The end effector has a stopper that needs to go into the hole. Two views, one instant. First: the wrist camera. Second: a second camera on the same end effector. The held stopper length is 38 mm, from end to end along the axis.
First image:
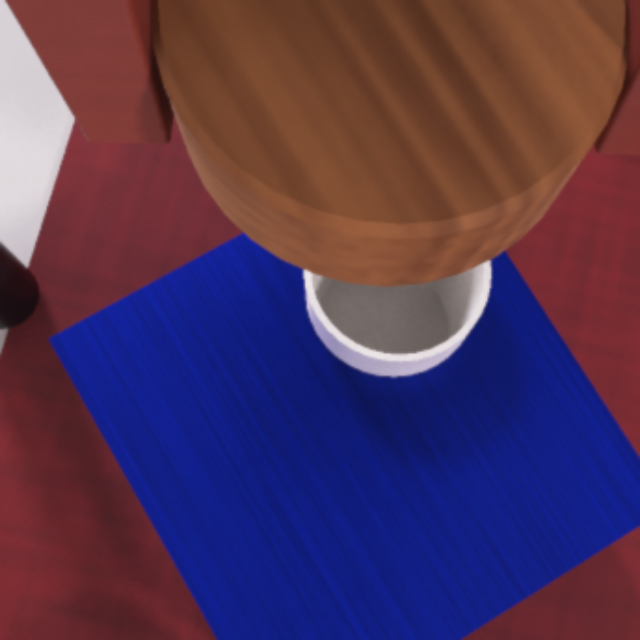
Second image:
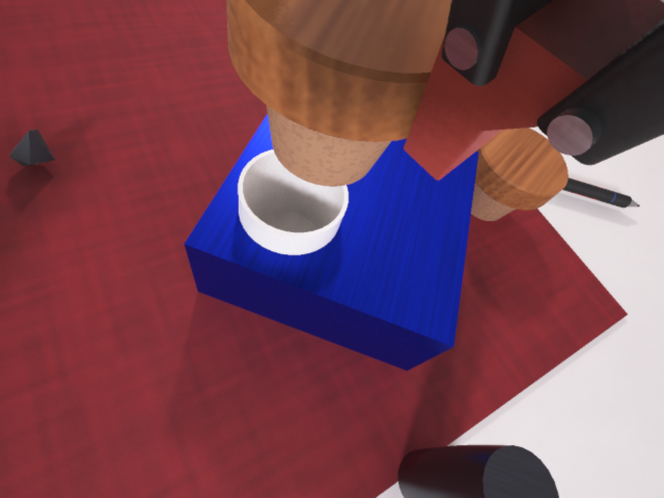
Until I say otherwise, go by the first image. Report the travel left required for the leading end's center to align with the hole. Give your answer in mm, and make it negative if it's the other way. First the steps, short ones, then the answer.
Leading end at [368, 199], hole at [397, 269]
Gap along the axis ≈ 27.0 mm
Pushed straight in, it lands at [359, 269]
Its miss has a component of 37.5 px left
Scale that way ≈ 5.09 px/mm
Offset = 37.5 / 5.09 = 7.4 mm
So: -7.4
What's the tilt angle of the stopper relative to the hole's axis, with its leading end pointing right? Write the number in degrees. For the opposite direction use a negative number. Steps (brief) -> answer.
Leading end at [368, 199]
30 mm back along its center line: [386, 61]
If it were straight, that would be at [386, 61]
The difference has a component of 0.9 px right
At about 9.13 px/mm, that's 0.9 / 9.13 = 0.1 mm
Its tail end leans asin(0.1 / 30) = 0° that way
So: 0
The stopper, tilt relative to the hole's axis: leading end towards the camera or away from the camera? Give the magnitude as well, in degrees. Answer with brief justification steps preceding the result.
Leading end at [368, 199]
30 mm back along its center line: [386, 61]
If it were straight, that would be at [386, 61]
The difference has a component of 0.5 px towards the camera
At about 8.32 px/mm, that's 0.5 / 8.32 = 0.1 mm
Its tail end leans asin(0.1 / 30) = 0° that way
So: 0°
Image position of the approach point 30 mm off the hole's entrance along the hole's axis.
[419, 190]
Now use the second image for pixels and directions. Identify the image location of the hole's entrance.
[294, 189]
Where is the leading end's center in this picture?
[324, 145]
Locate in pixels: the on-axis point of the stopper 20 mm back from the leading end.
[341, 79]
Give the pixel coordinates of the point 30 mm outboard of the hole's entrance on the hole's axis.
[308, 118]
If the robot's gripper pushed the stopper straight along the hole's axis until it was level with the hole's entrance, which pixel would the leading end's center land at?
[308, 204]
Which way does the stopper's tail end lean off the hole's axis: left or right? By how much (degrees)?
0°
